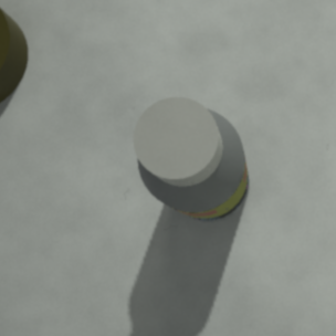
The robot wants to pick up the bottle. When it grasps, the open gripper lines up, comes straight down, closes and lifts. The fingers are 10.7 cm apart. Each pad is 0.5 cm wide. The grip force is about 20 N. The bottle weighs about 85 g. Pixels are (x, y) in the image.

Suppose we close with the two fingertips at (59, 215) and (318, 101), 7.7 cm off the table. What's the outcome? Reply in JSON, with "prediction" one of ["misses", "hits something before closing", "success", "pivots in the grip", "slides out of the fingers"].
{"prediction": "success"}
